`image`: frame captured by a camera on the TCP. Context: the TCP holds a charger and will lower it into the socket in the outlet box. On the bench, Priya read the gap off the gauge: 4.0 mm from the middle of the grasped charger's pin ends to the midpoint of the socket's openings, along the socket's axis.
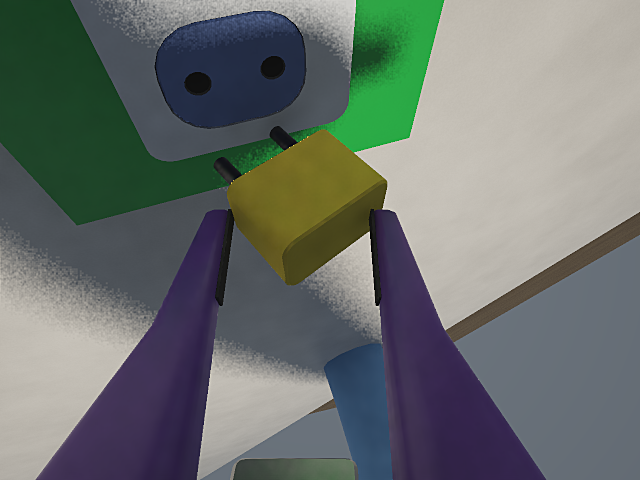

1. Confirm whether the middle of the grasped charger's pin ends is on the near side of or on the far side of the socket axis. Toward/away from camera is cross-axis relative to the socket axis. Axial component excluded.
far side

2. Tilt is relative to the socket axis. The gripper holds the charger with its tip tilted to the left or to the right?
The tip is tilted to the left.

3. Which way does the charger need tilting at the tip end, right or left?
Right

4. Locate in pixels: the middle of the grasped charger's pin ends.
(247, 146)

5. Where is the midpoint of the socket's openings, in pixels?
(236, 75)

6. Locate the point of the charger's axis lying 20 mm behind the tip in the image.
(290, 188)

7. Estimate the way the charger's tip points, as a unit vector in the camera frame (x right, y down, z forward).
[-0.64, -0.65, 0.41]

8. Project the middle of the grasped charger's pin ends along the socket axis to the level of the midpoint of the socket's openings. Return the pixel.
(244, 137)
